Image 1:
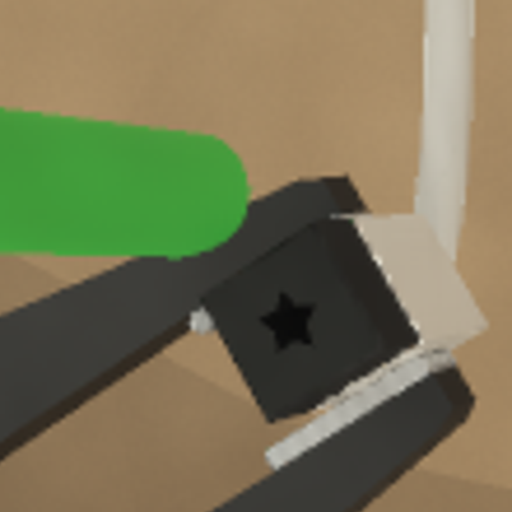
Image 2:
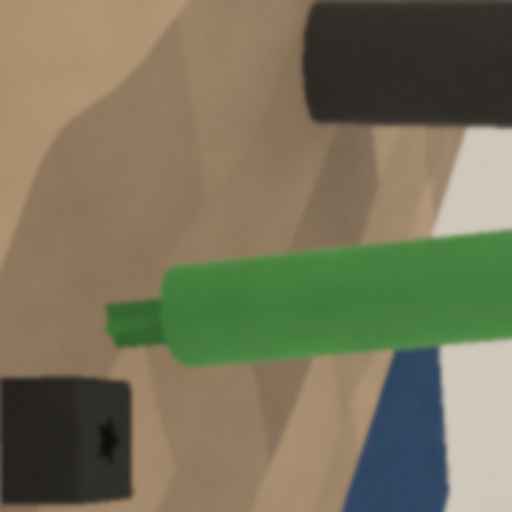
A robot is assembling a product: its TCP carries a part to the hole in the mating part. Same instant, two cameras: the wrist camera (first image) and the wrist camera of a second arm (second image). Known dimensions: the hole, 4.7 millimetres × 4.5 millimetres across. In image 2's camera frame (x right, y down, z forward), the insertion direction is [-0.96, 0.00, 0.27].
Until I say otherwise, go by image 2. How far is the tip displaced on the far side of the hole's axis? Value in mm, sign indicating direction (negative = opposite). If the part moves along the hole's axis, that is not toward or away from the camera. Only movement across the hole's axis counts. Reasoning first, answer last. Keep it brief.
Image 2: tip at (112, 324), hole at (108, 440)
Image 1: tip at (229, 198), hole at (289, 322)
Let g be the gap along the axis, d the offset away from image 2's camera, and s the offset downward in image 2
s ≈ -10.0 mm
In image 2 it looks 0.6 mm out along the axis: 0.91 g + 0.42 d + 0.02 s = 0.6
In image 1 it looks 2.8 mm out along the axis: 0.4 g - 0.84 d - 0.37 s = 2.8
Solving: g = 0.3 mm, d = 1.2 mm
Final answer: 1.2
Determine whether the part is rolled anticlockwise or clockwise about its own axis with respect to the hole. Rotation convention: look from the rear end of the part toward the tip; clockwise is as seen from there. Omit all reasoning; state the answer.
clockwise
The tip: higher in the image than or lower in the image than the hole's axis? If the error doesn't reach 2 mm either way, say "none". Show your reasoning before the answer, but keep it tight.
Tip at (112, 324), hole at (108, 440)
Gap along the axis ≈ 0.3 mm
Pushed straight in, it lands at (110, 324)
Its miss has a component of 116.3 px toward the top of the picture
Scale that way ≈ 11.66 px/mm
Offset = 116.3 / 11.66 = 10.0 mm
Final answer: higher
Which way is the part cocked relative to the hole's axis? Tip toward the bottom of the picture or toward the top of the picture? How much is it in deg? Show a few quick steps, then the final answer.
Tip at (112, 324)
30 mm back along its center line: (456, 290)
If it were straight, that would be at (457, 312)
The difference has a component of 22.0 px toward the top of the picture
At about 12.6 px/mm, that's 22.0 / 12.6 = 1.7 mm
Its rear end leans asin(1.7 / 30) = 3° that way, so its tip points toward the bottom of the picture
Final answer: down, 3°
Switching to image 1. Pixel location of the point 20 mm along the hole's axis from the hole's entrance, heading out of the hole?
(165, 343)
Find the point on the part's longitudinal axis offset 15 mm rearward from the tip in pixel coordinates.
(128, 190)
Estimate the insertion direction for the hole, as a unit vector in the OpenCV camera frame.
[0.36, -0.03, 0.93]
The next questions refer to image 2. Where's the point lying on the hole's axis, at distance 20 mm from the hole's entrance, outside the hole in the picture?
(332, 438)
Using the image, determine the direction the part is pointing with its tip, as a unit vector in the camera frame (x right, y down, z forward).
[-0.96, 0.06, 0.27]
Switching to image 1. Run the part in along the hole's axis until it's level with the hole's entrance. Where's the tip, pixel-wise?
(230, 198)
